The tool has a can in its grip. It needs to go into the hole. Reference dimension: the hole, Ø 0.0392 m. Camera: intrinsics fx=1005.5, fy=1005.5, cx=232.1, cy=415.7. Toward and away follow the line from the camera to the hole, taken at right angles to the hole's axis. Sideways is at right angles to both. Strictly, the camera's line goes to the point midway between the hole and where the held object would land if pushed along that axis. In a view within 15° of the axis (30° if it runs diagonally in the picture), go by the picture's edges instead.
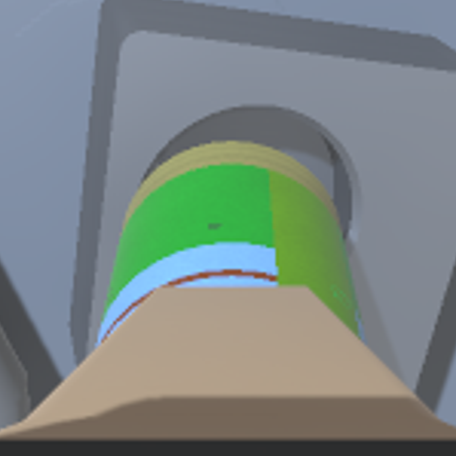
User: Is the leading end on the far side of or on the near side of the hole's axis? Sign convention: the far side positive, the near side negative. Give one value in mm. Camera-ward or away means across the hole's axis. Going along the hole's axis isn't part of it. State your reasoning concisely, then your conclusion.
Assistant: Leading end at [231, 244], hole at [248, 223]
Gap along the axis ≈ 8.7 mm
Pushed straight in, it lands at [221, 223]
Its miss has a component of 13.2 px to the near side
Scale that way ≈ 5.16 px/mm
Offset = 13.2 / 5.16 = 2.6 mm
=> -2.6
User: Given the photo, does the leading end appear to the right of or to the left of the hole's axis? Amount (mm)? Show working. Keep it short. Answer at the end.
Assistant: Leading end at [231, 244], hole at [248, 223]
Gap along the axis ≈ 8.7 mm
Pushed straight in, it lands at [221, 223]
Its miss has a component of 24.4 px left
Scale that way ≈ 5.71 px/mm
Offset = 24.4 / 5.71 = 4.3 mm
=> Left, 4.3 mm
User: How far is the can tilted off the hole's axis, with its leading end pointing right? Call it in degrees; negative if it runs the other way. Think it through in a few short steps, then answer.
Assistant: Leading end at [231, 244]
10 mm back along its center line: [231, 270]
If it were straight, that would be at [245, 270]
The difference has a component of 12.0 px left
At about 6.25 px/mm, that's 12.0 / 6.25 = 1.9 mm
Its back end leans asin(1.9 / 10) = 11° that way, so its leading end points right
=> 11
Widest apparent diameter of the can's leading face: 195 px
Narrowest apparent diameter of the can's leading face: 179 px
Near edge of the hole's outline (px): [198, 129]
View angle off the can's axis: 25°
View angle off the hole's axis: 27°
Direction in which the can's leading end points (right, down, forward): [0.00, -0.56, 0.83]
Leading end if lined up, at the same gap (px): [260, 243]
